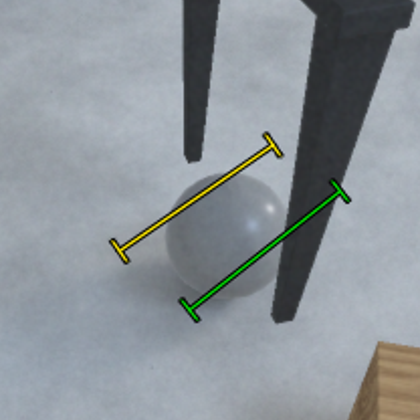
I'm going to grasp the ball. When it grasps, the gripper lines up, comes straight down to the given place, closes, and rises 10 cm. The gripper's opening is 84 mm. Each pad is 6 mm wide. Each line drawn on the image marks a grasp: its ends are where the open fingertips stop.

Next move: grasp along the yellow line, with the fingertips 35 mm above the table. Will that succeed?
No
